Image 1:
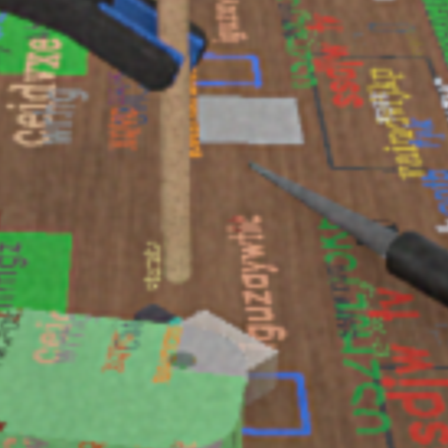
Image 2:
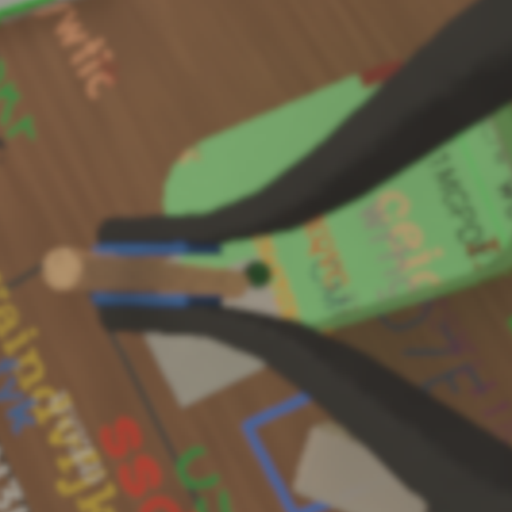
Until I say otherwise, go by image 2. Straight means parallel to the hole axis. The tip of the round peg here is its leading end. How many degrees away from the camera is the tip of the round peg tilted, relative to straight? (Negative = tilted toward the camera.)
2°
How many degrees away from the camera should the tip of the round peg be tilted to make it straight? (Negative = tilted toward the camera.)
-2°
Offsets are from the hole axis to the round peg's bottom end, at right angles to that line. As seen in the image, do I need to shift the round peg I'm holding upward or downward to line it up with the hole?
upward
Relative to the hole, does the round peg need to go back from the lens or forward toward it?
Back from the lens, 2.4 mm.
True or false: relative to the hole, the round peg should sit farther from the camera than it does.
True
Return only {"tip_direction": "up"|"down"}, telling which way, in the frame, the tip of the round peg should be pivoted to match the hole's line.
{"tip_direction": "up"}
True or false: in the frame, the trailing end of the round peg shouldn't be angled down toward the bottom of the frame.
False
